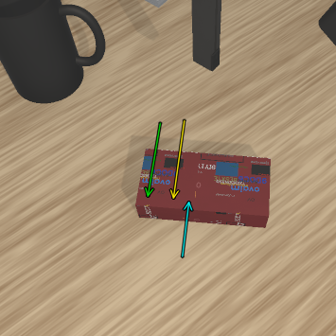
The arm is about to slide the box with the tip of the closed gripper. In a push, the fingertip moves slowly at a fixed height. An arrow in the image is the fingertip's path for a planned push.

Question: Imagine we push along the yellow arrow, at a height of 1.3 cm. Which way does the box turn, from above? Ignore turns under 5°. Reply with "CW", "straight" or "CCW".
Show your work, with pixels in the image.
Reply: The push goes from [184, 120] to [173, 197].
In the image, it goes mostly down.
The center of mass is at [204, 187].
The push's line passes left of the center of mass.
Pushing down, left of the center of mass, turns it counterclockwise.
Answer: CCW
